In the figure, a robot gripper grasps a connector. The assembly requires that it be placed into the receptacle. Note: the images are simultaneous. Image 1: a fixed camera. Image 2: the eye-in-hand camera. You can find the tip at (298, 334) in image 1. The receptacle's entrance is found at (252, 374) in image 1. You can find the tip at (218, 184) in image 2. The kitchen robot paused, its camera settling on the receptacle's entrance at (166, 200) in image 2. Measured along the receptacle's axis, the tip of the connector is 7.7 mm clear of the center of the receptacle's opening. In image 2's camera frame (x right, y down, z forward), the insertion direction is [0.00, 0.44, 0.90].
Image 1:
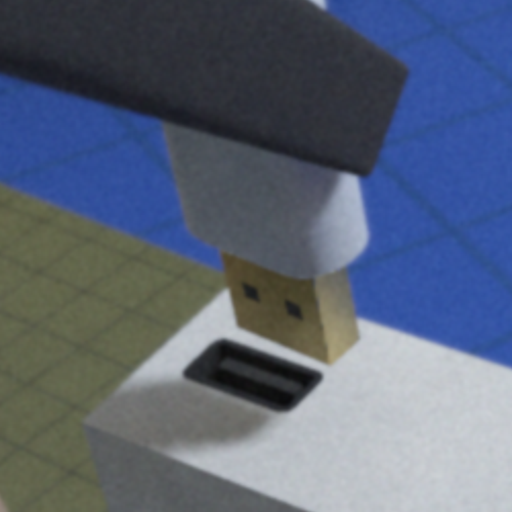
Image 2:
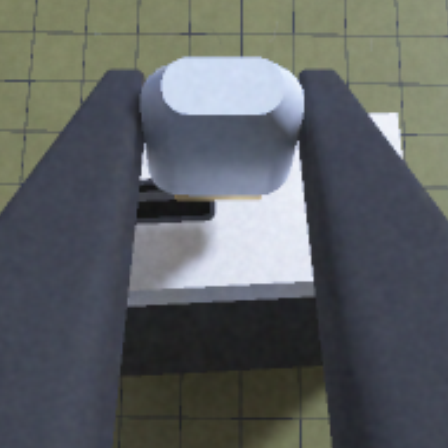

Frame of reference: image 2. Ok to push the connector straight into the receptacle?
Not yet. Roll the connector 3° counterclockwise, as seen from its rear end. Move the connector 7.5 mm left. Then guide it straight in.
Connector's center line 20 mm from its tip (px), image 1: (261, 162)
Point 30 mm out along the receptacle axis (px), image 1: (189, 123)
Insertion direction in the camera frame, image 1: [0.10, 0.85, 0.52]
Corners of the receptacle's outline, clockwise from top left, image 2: (122, 185), (208, 181), (210, 214), (123, 219)
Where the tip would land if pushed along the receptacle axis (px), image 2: (218, 197)
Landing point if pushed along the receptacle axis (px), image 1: (313, 396)
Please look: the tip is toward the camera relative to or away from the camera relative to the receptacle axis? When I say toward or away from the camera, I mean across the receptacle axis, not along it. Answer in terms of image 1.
Toward
